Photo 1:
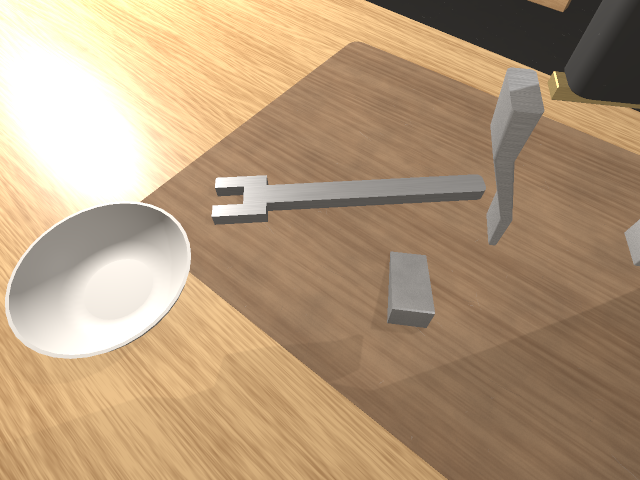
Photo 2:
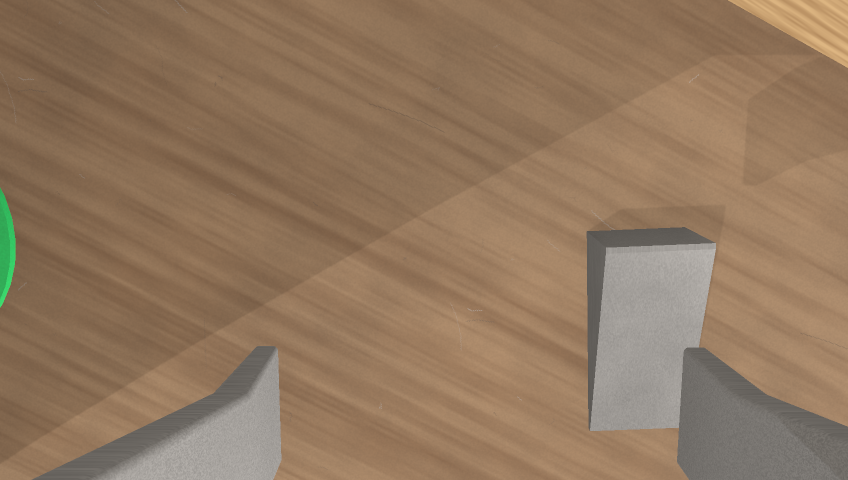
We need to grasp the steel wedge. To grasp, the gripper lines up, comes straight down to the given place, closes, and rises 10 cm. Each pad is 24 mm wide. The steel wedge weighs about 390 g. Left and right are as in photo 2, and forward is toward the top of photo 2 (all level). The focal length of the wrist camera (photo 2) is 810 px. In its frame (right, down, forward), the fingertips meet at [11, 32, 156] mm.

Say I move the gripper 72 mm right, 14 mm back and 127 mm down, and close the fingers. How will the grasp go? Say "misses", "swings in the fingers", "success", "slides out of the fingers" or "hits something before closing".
success
